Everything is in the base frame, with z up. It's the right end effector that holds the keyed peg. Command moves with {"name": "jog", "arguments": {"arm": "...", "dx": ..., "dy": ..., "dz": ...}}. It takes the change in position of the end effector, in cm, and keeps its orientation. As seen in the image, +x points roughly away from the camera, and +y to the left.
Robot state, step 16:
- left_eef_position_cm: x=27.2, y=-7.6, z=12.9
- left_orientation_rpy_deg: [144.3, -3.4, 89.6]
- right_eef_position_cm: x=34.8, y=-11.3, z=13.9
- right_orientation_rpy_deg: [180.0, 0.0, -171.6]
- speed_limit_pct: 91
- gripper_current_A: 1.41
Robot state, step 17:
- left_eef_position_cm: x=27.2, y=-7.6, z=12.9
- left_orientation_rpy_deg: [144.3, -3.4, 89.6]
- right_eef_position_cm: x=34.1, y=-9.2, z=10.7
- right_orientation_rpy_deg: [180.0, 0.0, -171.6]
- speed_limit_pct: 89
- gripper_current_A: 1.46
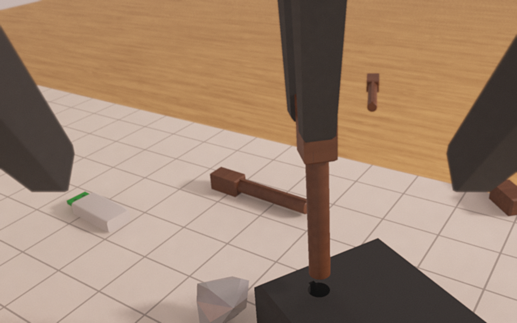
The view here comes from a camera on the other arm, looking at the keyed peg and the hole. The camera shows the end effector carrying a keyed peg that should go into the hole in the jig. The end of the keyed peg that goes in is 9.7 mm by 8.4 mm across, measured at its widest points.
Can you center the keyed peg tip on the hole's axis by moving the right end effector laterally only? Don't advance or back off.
{"name": "jog", "arguments": {"arm": "right", "dx": -0.1, "dy": 0.0, "dz": 0.0}}

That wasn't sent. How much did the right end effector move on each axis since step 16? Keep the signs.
x=-0.7, y=2.1, z=-3.2

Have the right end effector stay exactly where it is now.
{"name": "jog", "arguments": {"arm": "right", "dx": 0.0, "dy": 0.0, "dz": 0.0}}
